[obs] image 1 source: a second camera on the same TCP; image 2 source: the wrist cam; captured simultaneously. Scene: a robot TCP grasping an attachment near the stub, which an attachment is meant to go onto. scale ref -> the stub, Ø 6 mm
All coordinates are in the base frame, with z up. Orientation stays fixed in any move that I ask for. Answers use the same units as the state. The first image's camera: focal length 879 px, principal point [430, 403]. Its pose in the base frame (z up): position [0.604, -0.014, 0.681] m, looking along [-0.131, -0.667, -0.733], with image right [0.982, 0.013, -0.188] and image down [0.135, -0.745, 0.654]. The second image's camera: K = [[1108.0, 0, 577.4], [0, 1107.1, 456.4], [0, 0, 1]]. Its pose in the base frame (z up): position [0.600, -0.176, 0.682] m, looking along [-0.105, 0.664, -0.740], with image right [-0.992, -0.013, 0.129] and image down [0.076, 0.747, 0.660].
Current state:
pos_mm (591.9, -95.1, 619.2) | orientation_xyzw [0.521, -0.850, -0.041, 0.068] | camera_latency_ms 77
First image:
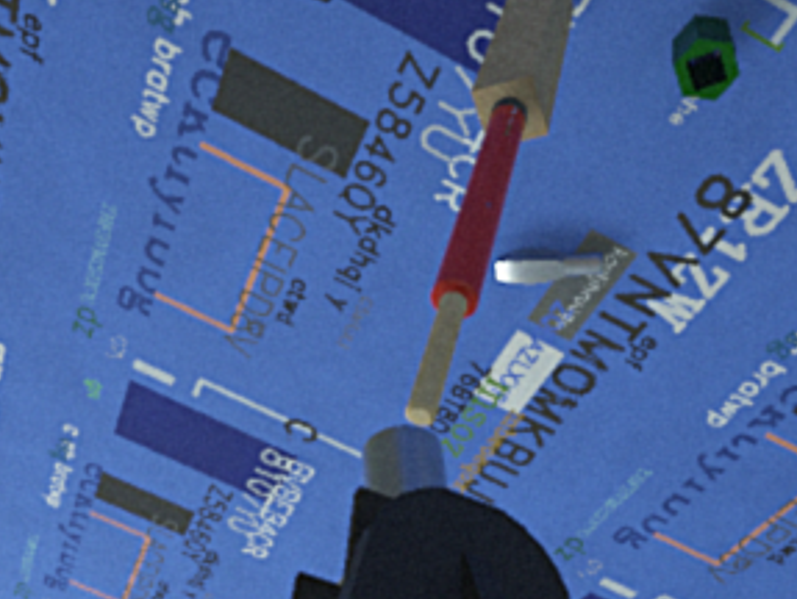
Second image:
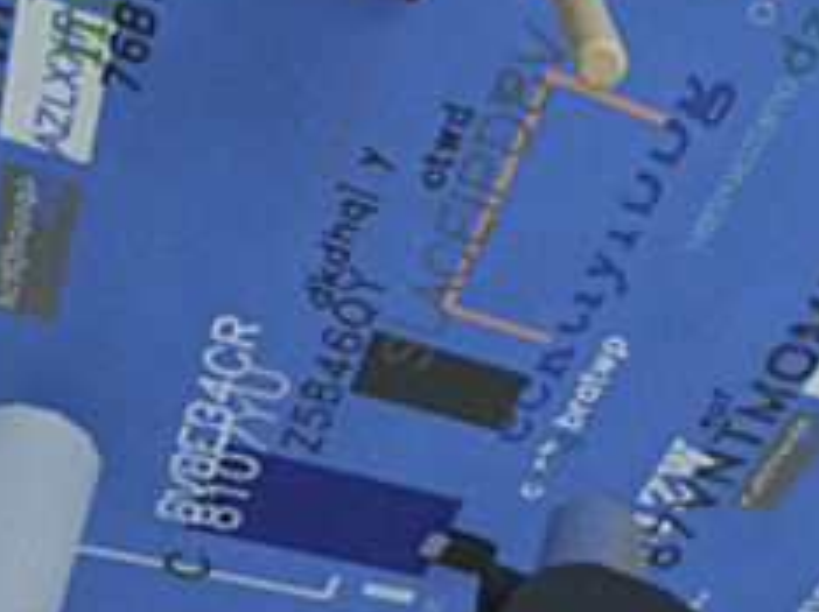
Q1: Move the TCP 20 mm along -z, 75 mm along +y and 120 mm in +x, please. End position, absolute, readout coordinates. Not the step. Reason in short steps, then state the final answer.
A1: Now at (591.9, -95.1, 619.2)
Move by (120.0, 75.0, -20.0)
x: 591.9 + 120.0 = 711.9
y: -95.1 + 75.0 = -20.1
z: 619.2 - 20.0 = 599.2
Final answer: (711.9, -20.1, 599.2)

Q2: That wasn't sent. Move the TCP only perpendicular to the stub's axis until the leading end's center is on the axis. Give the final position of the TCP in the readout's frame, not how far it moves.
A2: (586.1, -127.5, 619.2)

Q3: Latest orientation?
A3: [0.521, -0.850, -0.041, 0.068]
